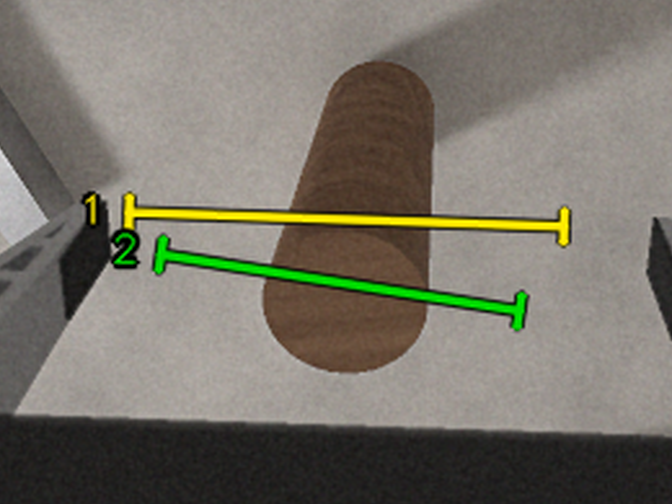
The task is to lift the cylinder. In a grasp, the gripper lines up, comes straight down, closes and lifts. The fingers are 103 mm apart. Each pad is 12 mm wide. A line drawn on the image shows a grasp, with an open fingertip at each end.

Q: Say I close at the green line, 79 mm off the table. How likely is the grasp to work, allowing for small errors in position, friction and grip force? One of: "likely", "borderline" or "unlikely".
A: unlikely
